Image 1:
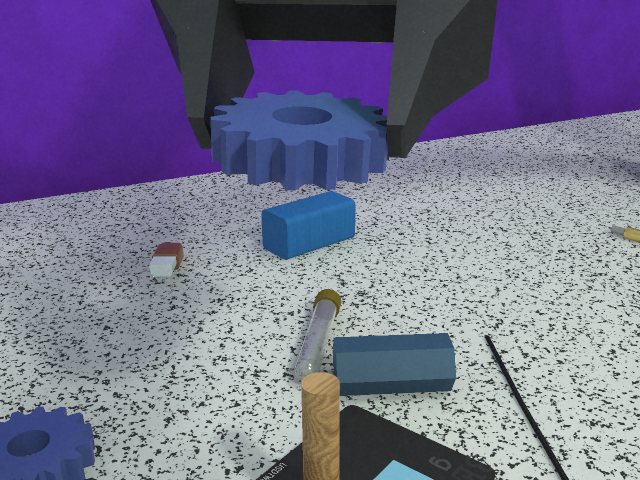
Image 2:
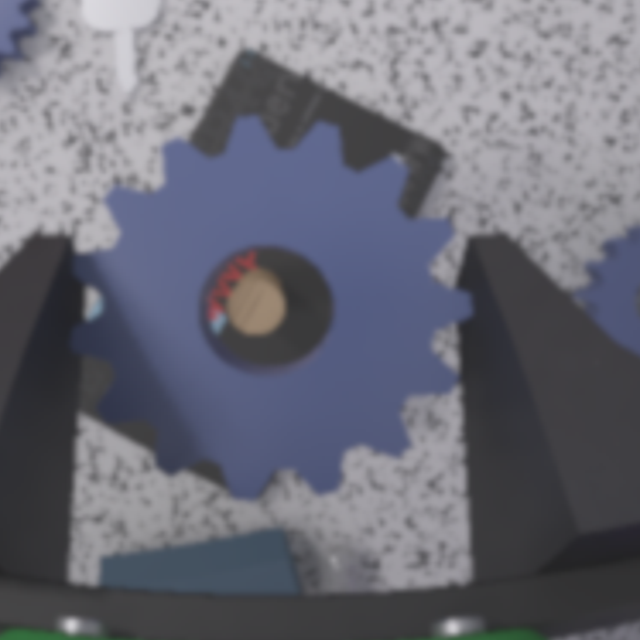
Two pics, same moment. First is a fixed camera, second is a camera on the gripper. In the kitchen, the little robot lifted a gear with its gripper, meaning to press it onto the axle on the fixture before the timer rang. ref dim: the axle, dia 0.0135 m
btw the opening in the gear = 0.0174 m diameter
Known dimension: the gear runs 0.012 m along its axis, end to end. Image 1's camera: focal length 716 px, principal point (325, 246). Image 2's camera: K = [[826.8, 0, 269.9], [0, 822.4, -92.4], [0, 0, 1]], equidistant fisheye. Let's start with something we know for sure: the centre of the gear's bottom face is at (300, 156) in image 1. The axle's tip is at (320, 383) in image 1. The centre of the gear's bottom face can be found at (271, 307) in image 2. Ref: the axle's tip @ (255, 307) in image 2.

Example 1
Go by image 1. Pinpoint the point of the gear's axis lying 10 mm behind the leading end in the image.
(301, 123)
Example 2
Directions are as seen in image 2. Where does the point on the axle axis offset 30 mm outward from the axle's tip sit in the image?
(253, 320)
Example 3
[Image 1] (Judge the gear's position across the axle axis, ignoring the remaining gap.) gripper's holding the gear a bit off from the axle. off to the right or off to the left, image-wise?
to the left
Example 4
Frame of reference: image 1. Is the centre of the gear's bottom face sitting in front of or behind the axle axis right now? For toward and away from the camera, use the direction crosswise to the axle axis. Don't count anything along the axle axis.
in front
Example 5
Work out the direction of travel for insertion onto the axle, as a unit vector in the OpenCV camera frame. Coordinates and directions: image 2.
[0.00, 0.38, 0.92]
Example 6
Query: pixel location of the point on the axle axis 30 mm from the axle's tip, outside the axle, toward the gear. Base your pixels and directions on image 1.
(319, 307)
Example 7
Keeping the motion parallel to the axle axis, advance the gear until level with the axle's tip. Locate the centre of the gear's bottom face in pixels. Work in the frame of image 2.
(271, 276)
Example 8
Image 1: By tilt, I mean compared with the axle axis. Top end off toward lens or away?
toward
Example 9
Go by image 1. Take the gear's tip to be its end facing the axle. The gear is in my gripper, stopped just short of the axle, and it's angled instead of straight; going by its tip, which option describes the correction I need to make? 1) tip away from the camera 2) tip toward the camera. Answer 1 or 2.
2
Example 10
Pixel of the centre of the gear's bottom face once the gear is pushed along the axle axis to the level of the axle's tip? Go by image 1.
(305, 394)
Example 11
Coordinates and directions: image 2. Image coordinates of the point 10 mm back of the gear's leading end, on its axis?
(267, 310)
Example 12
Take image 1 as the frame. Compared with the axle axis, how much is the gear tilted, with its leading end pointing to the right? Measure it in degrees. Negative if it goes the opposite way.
-2
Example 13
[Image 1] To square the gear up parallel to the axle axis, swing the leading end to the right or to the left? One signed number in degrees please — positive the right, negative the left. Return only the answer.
2
